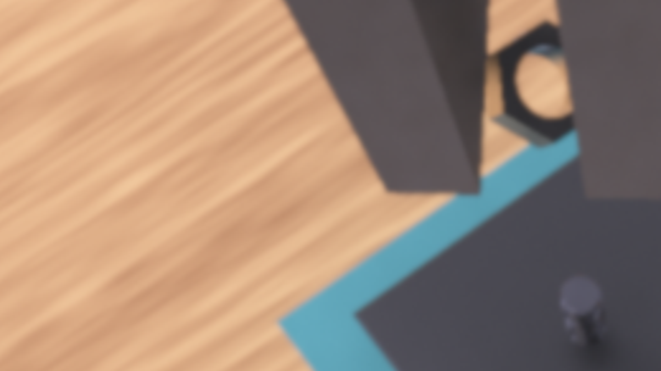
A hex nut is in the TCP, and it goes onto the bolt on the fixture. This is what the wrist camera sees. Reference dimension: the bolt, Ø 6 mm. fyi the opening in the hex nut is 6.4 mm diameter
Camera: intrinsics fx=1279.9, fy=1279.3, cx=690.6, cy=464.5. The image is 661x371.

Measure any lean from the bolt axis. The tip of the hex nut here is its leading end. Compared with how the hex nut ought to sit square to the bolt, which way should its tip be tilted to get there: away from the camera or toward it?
Toward it
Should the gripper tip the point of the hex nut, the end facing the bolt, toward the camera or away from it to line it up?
Toward the camera
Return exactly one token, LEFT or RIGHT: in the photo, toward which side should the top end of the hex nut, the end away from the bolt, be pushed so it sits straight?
LEFT
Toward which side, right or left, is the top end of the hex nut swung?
right
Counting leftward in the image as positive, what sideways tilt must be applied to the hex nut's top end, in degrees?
19°
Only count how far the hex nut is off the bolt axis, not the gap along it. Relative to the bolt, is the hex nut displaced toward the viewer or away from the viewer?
Toward the viewer
